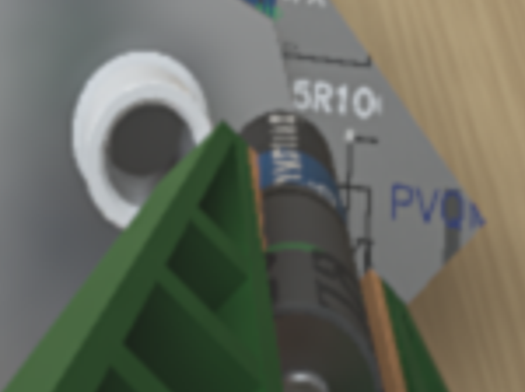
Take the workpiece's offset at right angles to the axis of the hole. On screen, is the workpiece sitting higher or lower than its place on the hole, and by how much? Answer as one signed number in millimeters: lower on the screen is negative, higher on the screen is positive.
+3.3 mm
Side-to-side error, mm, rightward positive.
15.4 mm
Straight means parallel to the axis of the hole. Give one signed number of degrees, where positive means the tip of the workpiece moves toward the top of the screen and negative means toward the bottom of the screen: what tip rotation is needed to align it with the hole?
-10
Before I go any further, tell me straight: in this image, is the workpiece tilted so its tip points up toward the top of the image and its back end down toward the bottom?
Yes
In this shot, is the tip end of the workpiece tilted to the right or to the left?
It's tilted to the right.
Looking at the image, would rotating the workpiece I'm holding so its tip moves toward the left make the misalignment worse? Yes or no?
No
